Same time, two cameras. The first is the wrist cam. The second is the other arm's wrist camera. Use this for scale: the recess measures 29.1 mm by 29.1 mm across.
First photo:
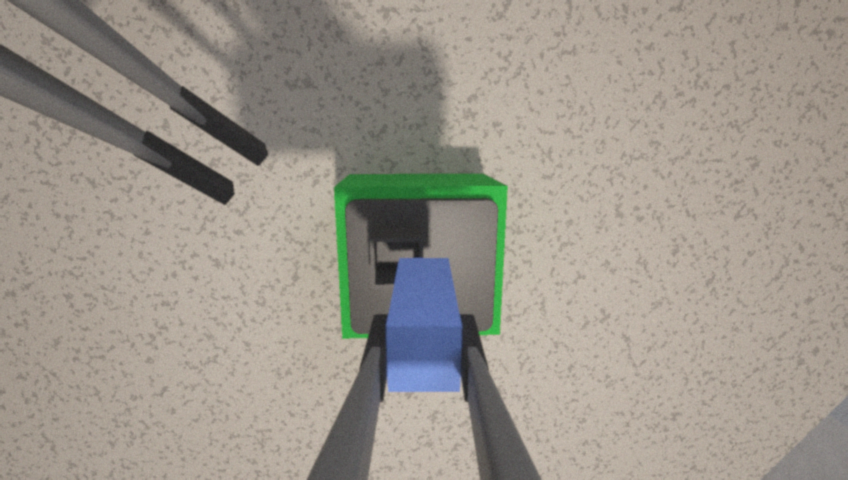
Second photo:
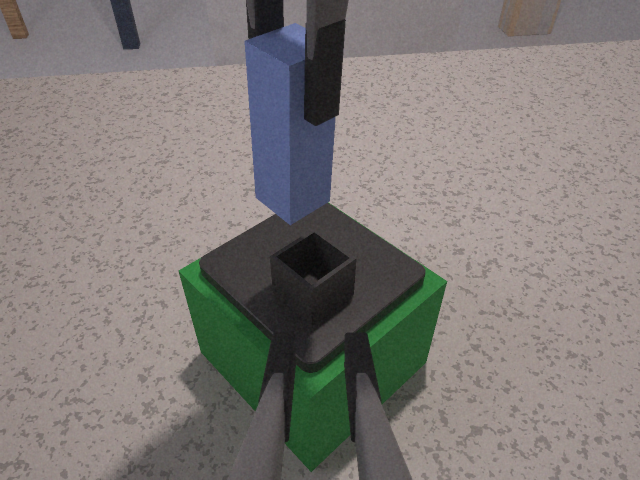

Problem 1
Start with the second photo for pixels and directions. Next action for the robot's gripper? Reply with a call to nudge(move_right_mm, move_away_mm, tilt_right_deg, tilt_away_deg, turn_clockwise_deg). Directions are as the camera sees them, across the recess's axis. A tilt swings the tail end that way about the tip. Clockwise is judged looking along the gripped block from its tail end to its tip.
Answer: nudge(10.1, -12.4, -2, 2, 0)
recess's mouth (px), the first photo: (397, 263)
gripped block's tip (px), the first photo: (423, 280)
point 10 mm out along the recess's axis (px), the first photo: (396, 268)
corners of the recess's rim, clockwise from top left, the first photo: (373, 242), (419, 241), (419, 284), (375, 284)
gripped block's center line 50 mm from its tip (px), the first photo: (423, 318)
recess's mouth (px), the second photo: (313, 257)
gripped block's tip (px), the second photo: (292, 199)
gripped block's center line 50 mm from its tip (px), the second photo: (292, 118)
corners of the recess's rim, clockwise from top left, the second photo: (276, 256), (314, 232), (349, 258), (311, 285)
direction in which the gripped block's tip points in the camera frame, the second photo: [-0.04, 0.70, 0.72]
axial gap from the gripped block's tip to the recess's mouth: 31.7 mm
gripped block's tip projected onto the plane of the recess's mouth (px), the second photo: (294, 242)
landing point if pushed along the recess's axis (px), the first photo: (421, 263)
